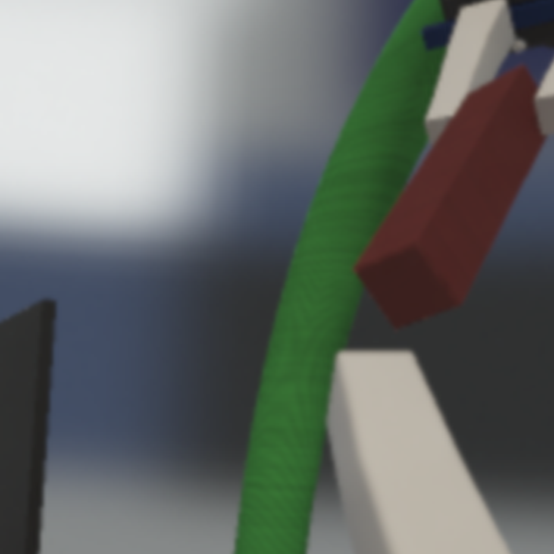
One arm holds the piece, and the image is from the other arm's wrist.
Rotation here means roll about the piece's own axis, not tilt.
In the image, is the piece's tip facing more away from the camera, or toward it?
Toward
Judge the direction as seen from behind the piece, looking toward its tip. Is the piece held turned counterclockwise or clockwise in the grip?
Clockwise
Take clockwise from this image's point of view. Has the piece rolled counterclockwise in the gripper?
Yes
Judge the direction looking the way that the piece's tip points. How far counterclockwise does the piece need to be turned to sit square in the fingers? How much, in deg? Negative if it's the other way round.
17
